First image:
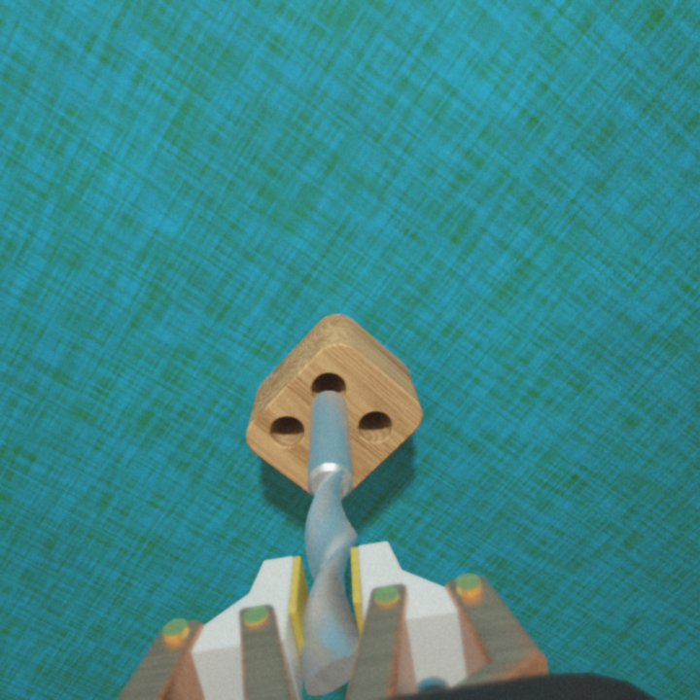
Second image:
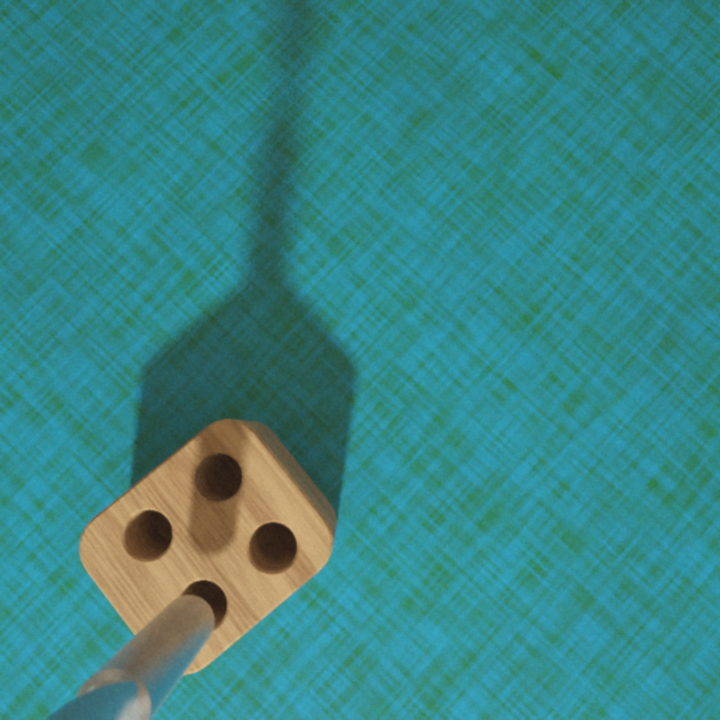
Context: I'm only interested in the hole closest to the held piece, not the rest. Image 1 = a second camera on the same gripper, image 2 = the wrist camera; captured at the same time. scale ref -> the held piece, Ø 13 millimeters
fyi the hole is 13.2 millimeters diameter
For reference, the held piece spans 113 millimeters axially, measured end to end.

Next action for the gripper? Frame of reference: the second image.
It's lined up and straight, so guide it straight in.
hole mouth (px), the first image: [328, 389]
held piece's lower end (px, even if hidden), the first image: [328, 405]
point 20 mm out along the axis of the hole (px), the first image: [329, 414]
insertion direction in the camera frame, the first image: [-0.04, -0.36, 0.93]
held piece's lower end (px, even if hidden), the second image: [189, 620]
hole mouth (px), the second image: [202, 605]
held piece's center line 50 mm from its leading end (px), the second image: [110, 710]
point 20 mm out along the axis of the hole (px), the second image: [181, 629]
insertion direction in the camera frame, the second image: [-0.01, 0.11, 0.99]
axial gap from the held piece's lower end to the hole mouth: 1.33 cm
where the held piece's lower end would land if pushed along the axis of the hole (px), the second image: [202, 605]
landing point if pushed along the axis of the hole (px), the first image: [328, 390]
